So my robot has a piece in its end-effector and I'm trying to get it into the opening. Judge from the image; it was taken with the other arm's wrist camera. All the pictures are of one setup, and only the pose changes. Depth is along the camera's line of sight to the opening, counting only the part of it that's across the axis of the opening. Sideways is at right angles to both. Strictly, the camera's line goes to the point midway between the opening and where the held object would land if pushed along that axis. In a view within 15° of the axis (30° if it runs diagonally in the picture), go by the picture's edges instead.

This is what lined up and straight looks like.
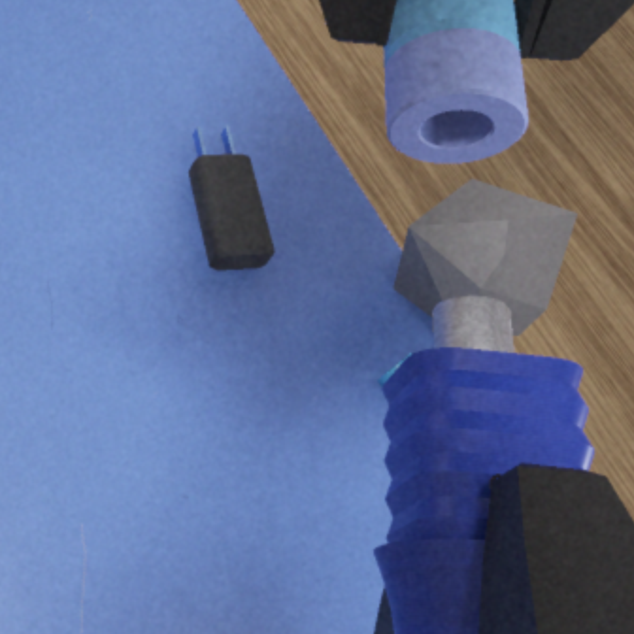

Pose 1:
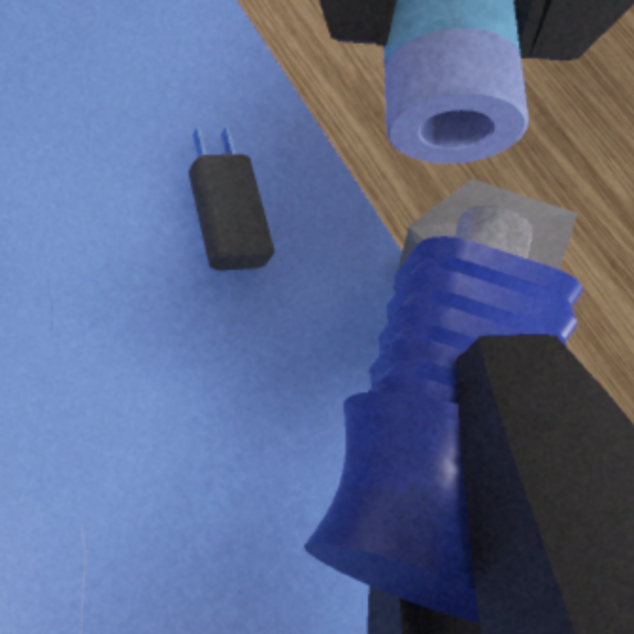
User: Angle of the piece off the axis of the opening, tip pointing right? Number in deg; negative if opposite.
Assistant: 15
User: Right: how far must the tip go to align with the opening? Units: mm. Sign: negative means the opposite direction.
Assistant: -3.1
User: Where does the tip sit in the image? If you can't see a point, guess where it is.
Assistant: (495, 223)
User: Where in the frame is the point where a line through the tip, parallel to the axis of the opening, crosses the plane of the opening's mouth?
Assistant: (486, 132)
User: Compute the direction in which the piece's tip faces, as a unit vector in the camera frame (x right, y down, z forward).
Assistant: [0.36, -0.84, 0.40]

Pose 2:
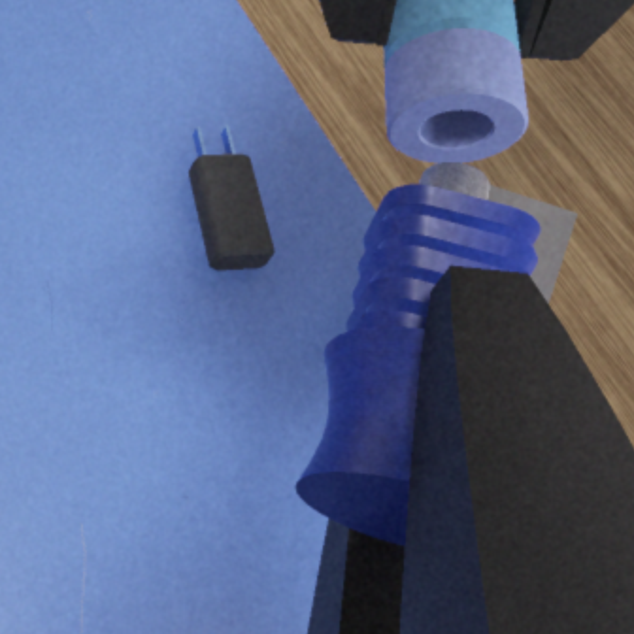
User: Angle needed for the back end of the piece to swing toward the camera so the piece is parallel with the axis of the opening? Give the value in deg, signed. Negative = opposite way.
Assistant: -6
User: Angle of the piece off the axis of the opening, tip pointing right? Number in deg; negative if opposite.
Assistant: 10
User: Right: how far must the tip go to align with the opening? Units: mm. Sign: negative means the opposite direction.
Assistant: 0.5
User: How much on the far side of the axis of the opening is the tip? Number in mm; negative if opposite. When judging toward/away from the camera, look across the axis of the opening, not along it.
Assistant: 2.2
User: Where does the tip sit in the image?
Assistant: (454, 180)
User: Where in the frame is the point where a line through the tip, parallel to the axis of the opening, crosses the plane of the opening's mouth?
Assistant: (451, 142)
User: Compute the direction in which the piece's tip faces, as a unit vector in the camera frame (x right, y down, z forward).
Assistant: [0.31, -0.81, 0.49]

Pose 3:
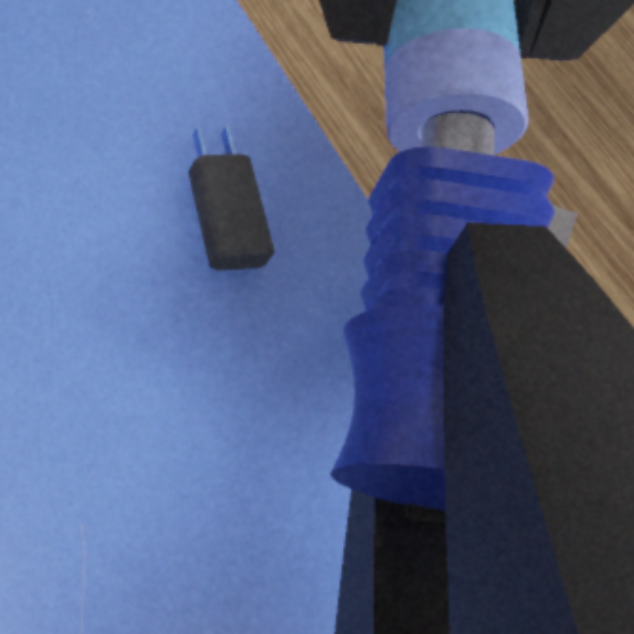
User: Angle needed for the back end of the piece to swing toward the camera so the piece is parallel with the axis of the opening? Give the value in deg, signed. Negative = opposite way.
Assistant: 2
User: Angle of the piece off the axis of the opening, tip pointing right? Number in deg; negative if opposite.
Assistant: 5
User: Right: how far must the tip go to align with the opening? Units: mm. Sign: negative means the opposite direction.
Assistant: -0.2
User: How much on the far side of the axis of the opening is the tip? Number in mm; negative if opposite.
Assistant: -3.9
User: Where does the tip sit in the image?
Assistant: (457, 130)
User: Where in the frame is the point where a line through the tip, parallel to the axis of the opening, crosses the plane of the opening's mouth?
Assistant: (456, 110)
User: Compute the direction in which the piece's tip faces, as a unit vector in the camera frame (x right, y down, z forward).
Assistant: [0.19, -0.89, 0.42]

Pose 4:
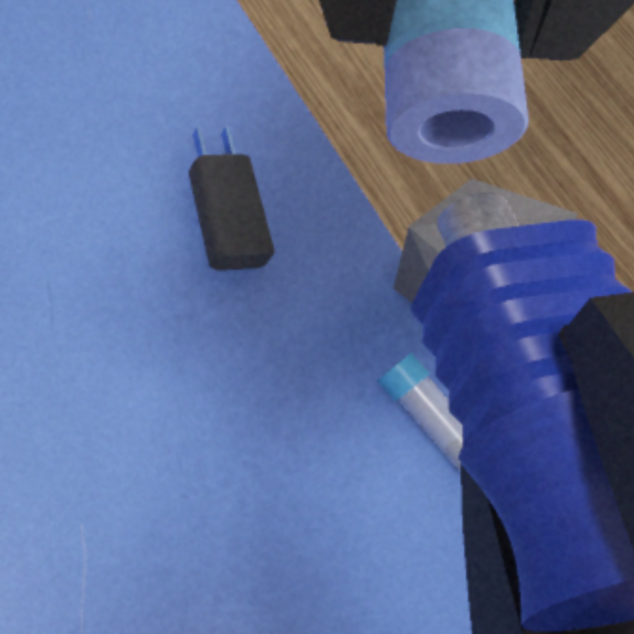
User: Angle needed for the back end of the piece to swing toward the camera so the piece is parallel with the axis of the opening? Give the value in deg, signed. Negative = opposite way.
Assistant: -3
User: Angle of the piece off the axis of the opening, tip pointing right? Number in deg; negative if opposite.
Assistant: -16
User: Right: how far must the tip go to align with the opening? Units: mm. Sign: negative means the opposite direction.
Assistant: -0.8
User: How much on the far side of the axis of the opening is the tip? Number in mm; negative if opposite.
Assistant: -2.0
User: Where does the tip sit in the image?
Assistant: (470, 212)
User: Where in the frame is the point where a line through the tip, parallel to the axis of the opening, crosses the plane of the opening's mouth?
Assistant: (462, 119)
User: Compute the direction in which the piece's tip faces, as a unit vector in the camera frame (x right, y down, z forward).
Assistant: [-0.13, -0.79, 0.60]

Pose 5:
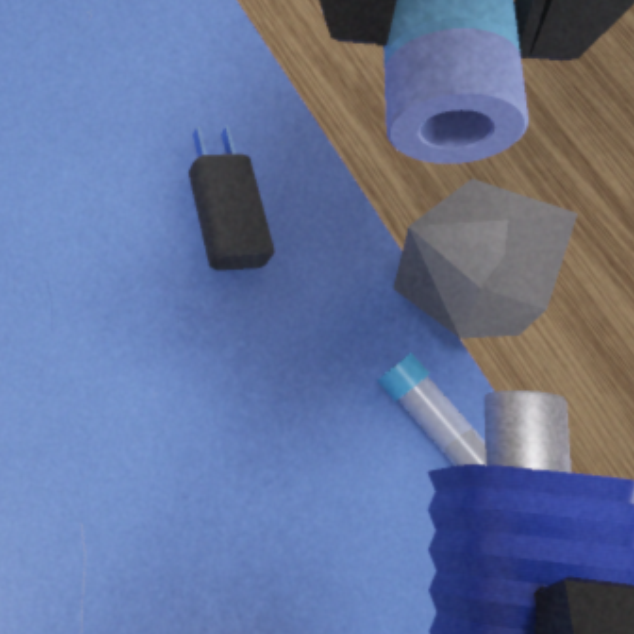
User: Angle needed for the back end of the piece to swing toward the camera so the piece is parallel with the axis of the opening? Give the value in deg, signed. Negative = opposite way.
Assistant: 8
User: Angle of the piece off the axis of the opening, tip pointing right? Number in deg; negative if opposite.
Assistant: 3
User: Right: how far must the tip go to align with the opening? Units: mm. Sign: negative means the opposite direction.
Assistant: -4.1
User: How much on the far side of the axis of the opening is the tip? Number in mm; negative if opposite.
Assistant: 2.1
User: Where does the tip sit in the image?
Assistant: (524, 396)
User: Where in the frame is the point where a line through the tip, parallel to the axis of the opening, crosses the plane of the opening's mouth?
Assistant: (496, 136)
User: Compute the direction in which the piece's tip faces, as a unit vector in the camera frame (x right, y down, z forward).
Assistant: [0.11, -0.94, 0.34]

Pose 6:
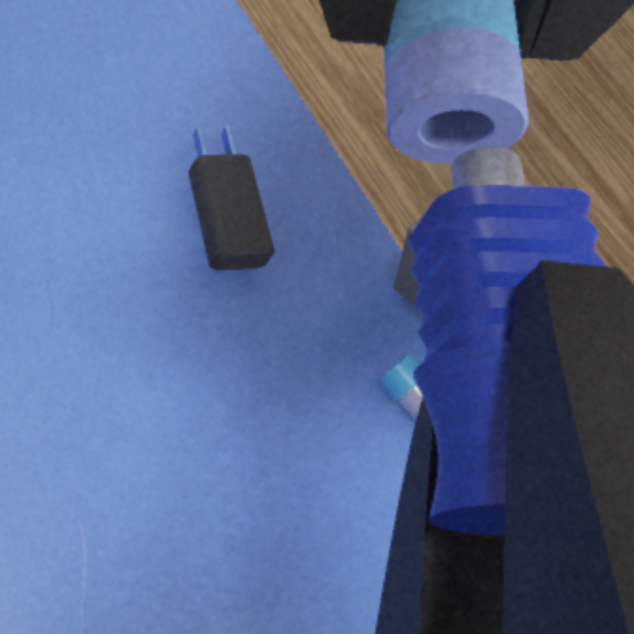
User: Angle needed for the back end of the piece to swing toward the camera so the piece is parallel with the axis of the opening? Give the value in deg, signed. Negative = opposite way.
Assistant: 2
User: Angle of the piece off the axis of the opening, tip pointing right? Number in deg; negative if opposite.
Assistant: -3
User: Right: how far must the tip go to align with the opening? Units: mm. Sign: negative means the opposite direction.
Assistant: -2.6
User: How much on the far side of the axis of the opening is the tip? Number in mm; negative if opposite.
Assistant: 2.1
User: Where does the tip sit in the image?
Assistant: (484, 162)
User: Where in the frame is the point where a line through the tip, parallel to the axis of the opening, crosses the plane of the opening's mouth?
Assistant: (482, 138)
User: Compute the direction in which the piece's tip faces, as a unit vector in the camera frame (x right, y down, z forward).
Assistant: [0.05, -0.89, 0.46]
